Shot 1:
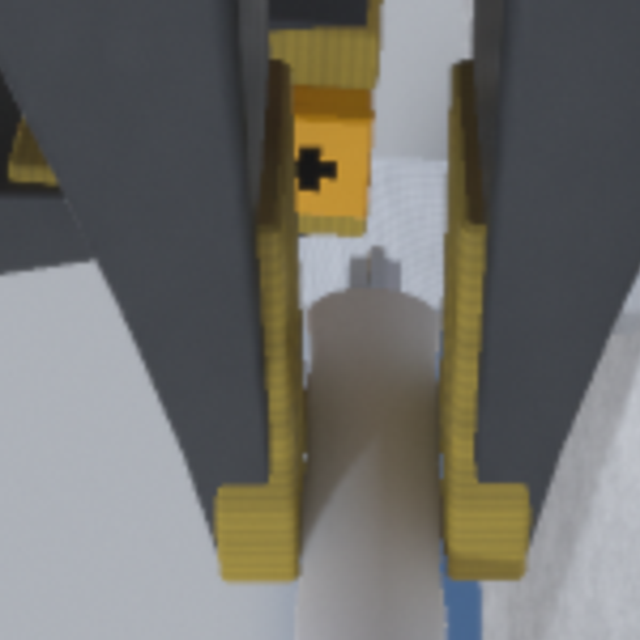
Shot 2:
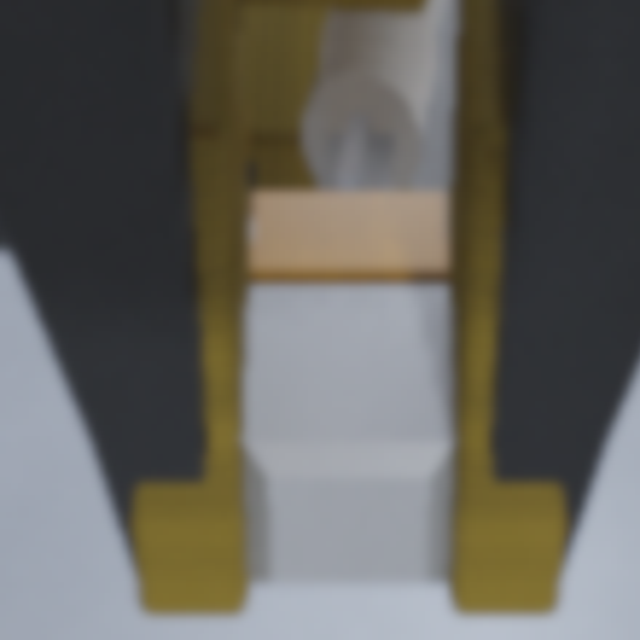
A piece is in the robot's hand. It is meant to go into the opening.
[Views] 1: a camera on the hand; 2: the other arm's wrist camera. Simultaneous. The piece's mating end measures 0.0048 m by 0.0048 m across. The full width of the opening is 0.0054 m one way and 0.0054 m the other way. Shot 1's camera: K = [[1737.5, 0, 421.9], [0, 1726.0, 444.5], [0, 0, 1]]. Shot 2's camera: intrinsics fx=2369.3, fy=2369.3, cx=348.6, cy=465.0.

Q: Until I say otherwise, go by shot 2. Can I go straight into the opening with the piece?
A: Not yet. Tilt the piece's rear end 7° to the left, pivoting on its tip. Roll it 4° anticlockwise, as seen from its rear end. Shift the piece 0.63 cm nearer to the camera. Then guide it straight in.
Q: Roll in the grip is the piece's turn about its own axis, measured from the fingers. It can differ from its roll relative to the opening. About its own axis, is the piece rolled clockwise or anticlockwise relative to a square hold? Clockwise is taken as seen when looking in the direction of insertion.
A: Clockwise
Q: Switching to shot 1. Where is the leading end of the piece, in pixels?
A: (375, 263)
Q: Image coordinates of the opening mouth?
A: (309, 169)
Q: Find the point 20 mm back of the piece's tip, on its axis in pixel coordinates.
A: (372, 434)
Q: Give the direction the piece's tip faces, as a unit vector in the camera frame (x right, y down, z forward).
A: [-0.01, -0.80, 0.61]
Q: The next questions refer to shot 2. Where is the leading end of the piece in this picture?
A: (350, 202)
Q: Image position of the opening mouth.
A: (349, 259)
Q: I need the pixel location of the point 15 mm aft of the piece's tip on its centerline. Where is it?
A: (374, 75)
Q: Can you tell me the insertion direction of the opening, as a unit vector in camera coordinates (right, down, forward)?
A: [0.00, 0.71, -0.70]
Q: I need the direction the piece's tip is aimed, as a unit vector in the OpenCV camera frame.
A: [-0.12, 0.71, -0.70]
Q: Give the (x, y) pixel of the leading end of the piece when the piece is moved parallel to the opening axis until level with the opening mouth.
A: (350, 333)
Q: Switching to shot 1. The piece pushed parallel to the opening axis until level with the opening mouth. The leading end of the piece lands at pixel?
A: (374, 173)
